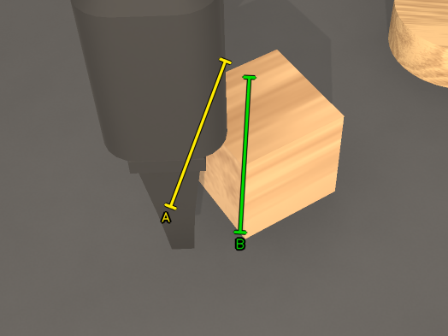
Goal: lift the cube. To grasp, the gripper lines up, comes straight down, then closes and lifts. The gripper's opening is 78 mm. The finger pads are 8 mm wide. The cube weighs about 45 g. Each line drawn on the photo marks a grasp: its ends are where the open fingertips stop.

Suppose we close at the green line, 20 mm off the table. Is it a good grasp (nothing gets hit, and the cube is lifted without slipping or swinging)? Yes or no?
Yes
